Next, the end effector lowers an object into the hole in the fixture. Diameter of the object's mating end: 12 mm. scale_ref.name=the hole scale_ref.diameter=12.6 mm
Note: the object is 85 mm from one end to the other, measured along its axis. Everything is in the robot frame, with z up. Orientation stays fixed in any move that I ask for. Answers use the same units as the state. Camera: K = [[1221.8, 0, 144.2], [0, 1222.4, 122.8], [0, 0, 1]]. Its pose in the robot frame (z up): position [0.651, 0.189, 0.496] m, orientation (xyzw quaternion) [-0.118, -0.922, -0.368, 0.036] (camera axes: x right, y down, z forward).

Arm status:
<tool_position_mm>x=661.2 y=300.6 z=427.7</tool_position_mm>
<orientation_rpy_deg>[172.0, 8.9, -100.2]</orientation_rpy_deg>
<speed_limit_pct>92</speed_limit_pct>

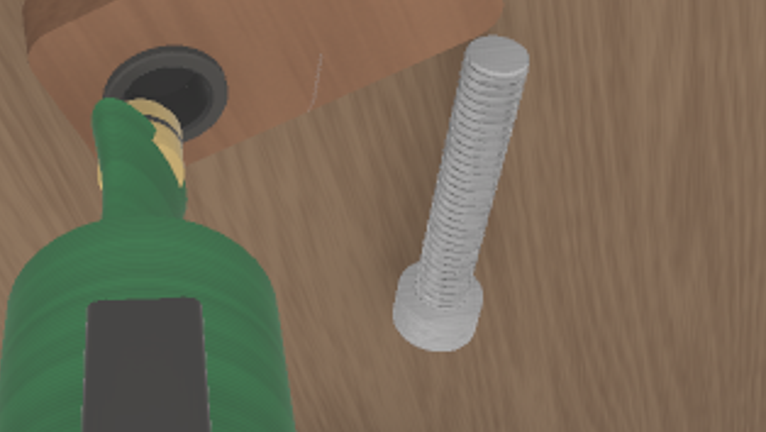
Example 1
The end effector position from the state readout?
x=661.2 y=300.6 z=427.7
